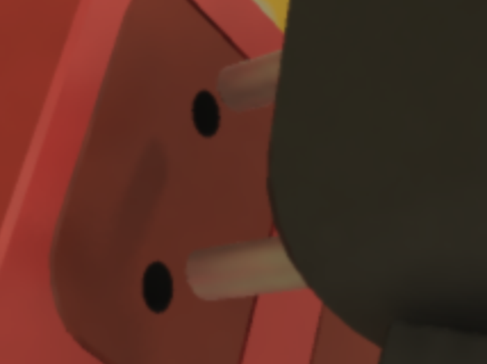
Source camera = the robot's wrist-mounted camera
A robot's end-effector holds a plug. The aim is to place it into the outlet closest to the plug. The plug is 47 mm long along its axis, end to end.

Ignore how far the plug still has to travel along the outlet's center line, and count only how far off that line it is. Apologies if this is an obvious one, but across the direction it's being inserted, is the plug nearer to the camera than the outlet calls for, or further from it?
nearer

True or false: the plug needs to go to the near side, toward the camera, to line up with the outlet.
False

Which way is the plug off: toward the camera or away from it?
Toward the camera, 4.9 mm.

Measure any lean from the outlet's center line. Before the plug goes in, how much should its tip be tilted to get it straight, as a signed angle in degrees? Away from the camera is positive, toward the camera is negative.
-6°

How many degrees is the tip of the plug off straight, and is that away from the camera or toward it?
6°, away from the camera

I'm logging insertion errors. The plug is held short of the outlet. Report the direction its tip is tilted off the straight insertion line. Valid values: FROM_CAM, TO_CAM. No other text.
FROM_CAM

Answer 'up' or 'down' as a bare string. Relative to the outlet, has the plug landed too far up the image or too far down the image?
up

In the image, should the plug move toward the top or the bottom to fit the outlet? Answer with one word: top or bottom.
bottom

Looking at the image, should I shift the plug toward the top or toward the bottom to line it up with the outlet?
Shift it toward the bottom of the image.

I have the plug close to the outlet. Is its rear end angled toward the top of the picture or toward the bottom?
Top

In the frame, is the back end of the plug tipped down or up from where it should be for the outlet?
up

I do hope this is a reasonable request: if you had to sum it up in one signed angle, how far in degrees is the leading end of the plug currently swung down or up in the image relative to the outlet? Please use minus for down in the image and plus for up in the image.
-10°
